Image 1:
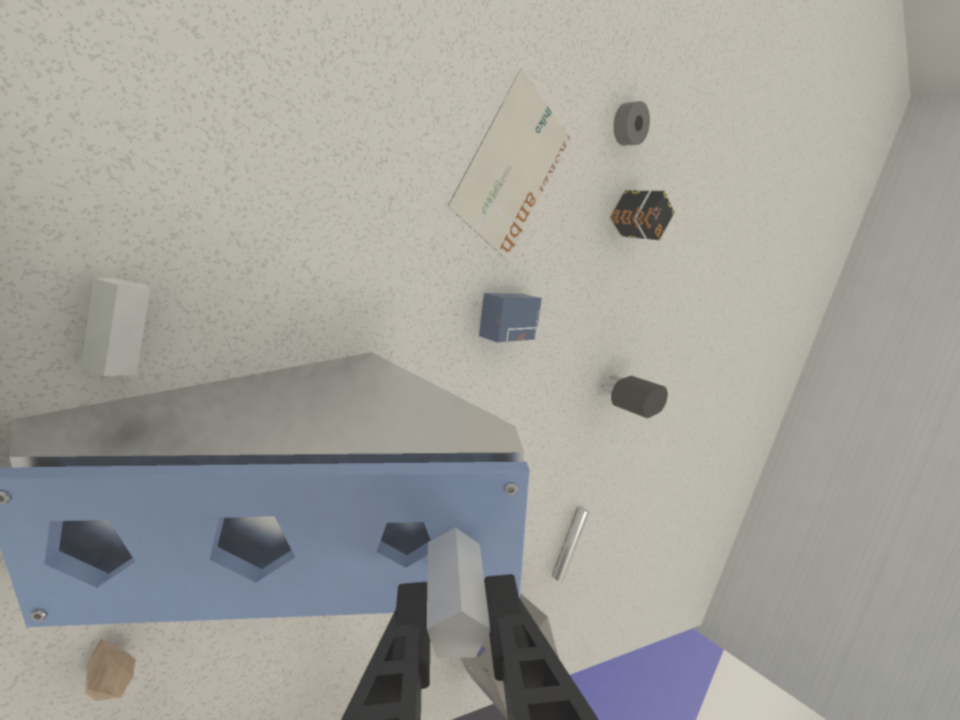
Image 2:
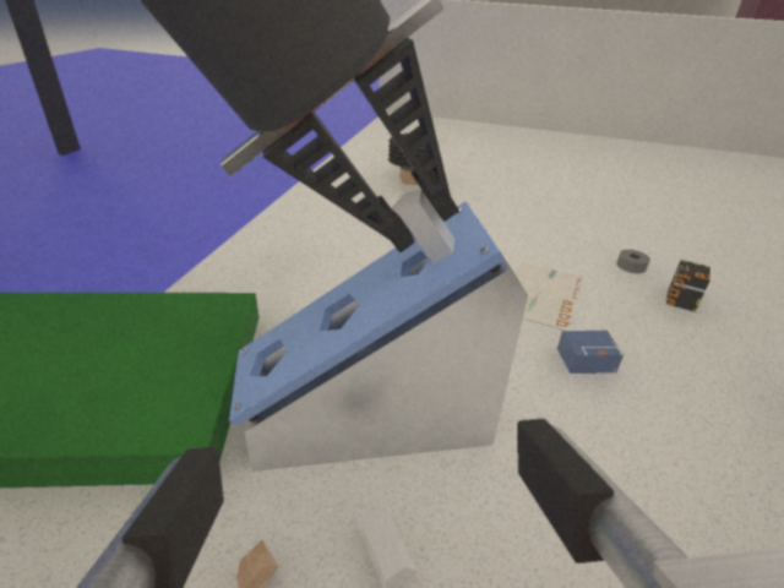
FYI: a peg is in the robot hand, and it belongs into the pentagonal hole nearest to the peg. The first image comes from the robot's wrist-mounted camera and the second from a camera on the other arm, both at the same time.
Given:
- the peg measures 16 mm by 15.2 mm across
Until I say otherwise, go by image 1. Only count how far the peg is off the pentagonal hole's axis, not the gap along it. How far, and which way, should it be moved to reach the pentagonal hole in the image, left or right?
14.5 mm left

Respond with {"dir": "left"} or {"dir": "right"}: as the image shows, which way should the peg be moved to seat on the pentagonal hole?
{"dir": "left"}

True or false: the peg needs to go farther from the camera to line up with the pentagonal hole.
False

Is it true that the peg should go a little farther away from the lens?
No

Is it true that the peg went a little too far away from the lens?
Yes
